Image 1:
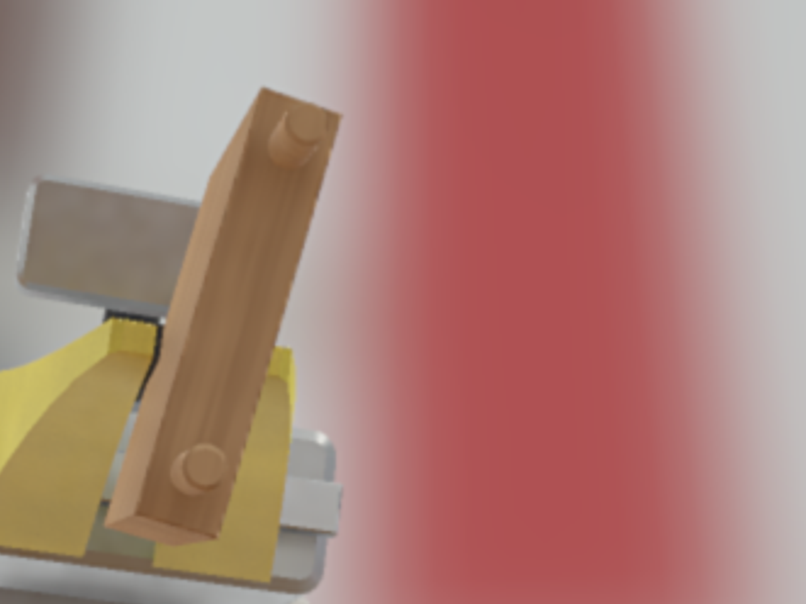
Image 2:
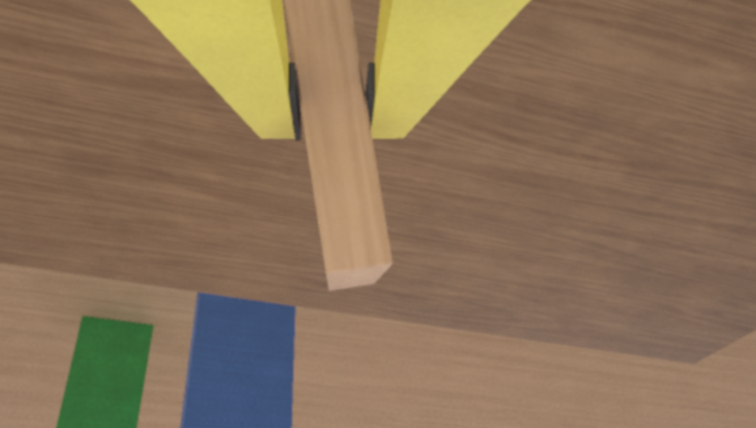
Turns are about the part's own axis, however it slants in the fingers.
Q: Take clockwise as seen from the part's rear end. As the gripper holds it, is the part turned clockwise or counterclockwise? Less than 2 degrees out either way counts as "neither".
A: counterclockwise
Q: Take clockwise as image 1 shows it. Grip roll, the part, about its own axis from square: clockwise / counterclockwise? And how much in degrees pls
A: 8.3 degrees clockwise
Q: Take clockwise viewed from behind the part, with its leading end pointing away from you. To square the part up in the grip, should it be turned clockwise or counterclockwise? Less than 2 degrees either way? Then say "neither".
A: clockwise
